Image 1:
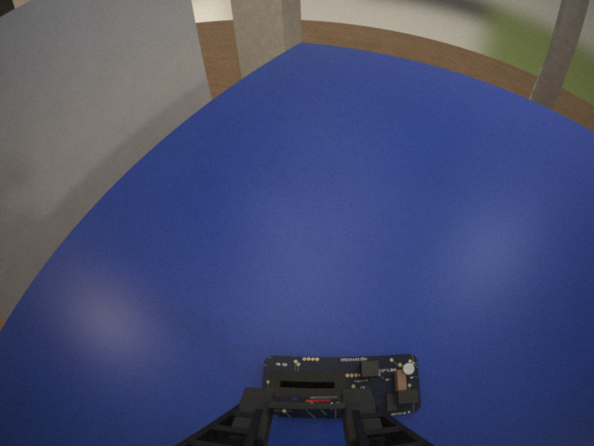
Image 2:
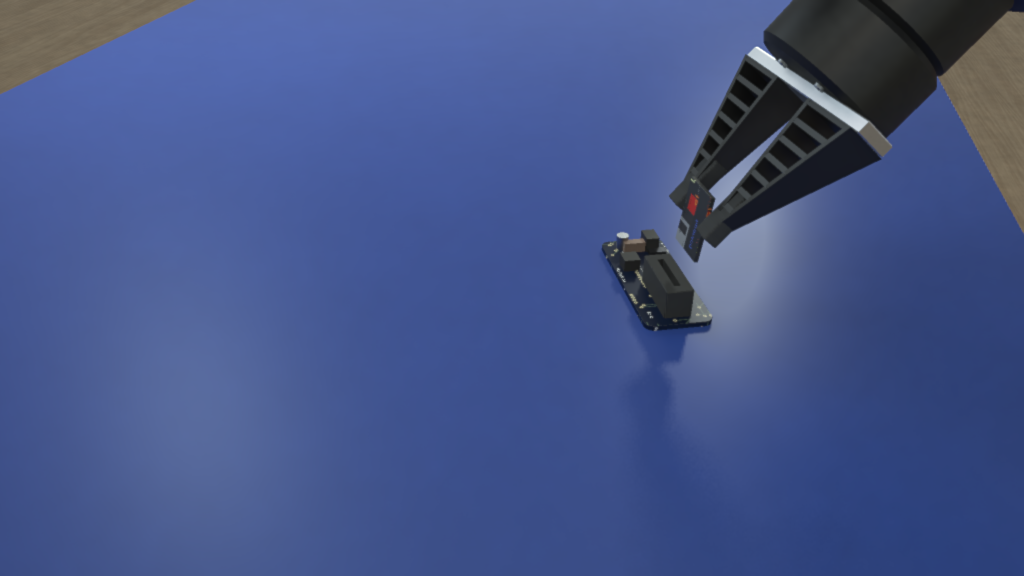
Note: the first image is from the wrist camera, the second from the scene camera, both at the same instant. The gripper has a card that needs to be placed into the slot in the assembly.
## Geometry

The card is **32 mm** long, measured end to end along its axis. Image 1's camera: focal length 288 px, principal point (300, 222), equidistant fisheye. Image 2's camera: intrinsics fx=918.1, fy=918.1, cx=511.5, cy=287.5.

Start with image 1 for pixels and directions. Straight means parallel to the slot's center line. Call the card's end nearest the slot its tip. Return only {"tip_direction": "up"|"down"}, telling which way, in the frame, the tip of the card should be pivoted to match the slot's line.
{"tip_direction": "down"}
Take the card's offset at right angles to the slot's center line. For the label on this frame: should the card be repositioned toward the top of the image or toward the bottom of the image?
Top
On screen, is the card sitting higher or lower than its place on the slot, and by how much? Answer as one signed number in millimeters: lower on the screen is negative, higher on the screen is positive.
-7.5 mm
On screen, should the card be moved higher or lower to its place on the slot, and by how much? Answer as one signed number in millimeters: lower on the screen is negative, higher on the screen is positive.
+7.5 mm
